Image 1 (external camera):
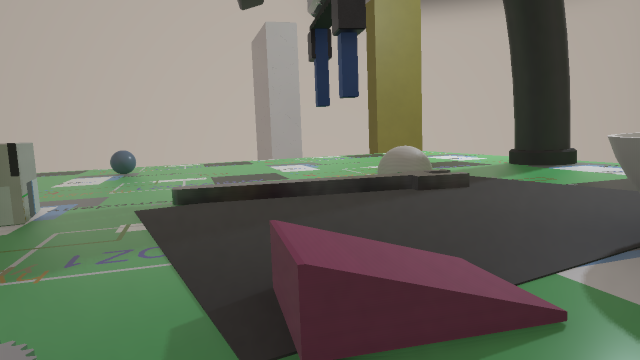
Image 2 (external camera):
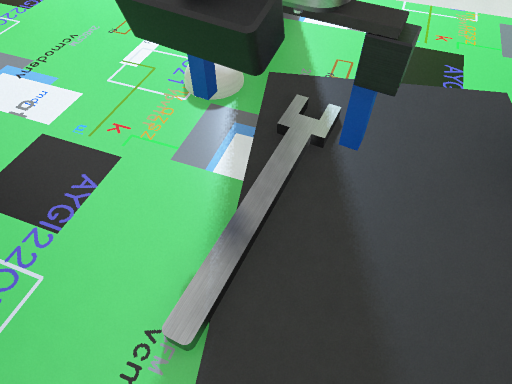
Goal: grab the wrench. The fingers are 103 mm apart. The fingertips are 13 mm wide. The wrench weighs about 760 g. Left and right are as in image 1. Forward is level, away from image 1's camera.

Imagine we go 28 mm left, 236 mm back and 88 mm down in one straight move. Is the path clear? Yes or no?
No
